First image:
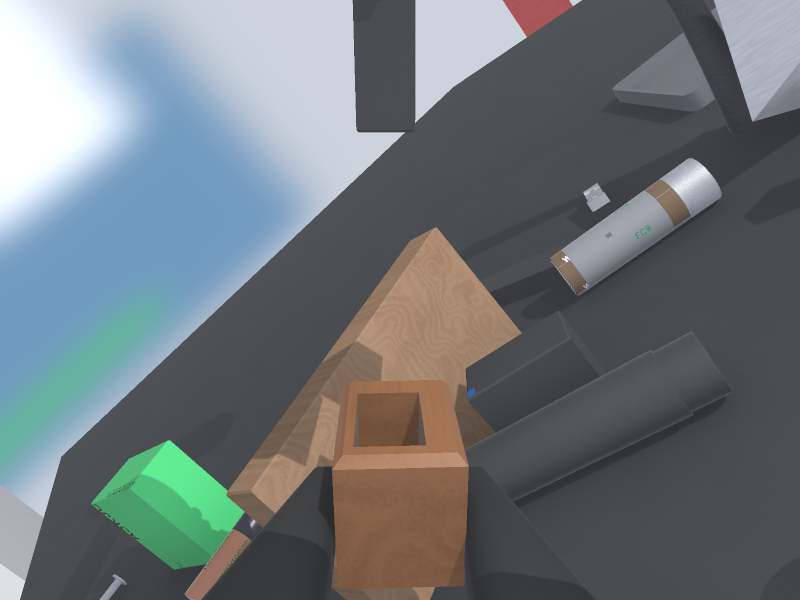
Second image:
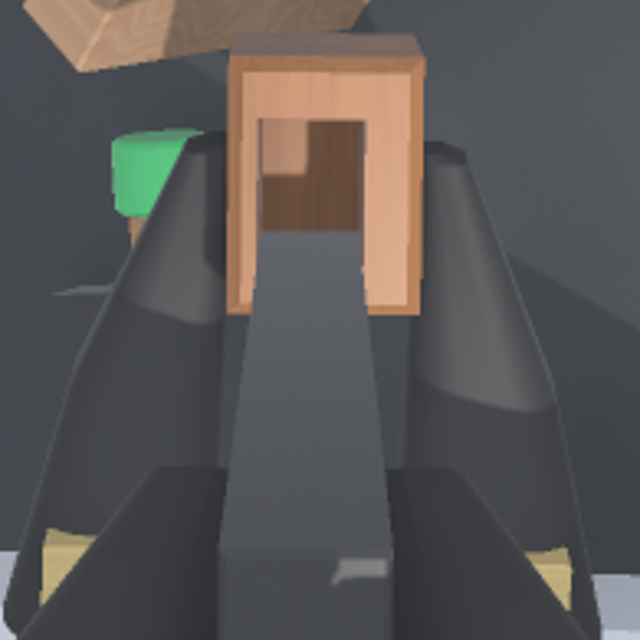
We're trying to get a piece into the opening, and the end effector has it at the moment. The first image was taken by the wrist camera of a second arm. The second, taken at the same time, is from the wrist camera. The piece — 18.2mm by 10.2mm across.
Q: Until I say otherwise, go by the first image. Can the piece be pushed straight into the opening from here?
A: Yes. It's lined up and straight, so guide it straight in.
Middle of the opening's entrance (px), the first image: (389, 417)
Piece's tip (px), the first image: (385, 130)
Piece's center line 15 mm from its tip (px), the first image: (384, 43)
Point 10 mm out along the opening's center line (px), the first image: (388, 376)
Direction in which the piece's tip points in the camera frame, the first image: [0.01, 0.95, 0.32]
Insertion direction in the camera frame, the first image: [0.01, 0.95, 0.32]
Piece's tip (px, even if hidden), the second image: (308, 316)
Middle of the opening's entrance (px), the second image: (310, 201)
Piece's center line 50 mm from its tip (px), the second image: (306, 479)
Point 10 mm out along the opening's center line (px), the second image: (310, 216)
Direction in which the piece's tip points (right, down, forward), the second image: [-0.02, -0.05, 1.00]
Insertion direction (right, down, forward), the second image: [-0.02, -0.05, 1.00]
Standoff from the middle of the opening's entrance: 0.0613 m
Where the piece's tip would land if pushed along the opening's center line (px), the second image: (310, 201)
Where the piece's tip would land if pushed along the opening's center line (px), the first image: (389, 417)
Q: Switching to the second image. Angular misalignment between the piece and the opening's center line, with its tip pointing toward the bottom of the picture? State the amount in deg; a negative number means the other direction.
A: 0
